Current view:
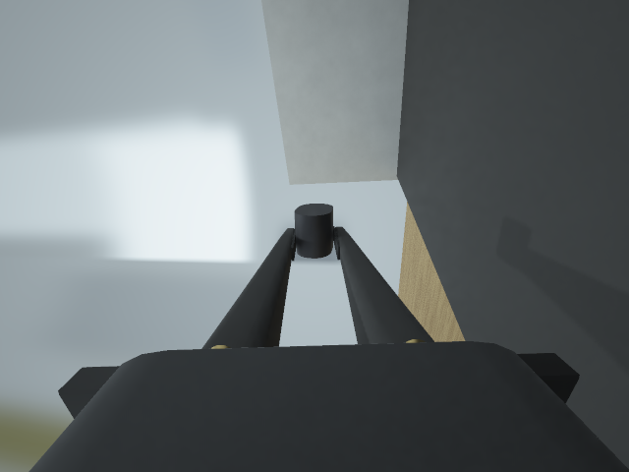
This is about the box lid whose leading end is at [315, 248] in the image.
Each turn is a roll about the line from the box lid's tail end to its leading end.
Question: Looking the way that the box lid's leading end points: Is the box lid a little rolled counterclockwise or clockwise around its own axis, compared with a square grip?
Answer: clockwise

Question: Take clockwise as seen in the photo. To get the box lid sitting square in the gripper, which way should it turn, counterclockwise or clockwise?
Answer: counterclockwise

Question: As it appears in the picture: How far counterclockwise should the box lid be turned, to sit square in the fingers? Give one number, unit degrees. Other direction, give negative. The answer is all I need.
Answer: 11

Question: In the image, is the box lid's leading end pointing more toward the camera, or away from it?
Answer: away

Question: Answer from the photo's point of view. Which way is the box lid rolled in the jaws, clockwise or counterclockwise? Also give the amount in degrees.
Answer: 11° clockwise
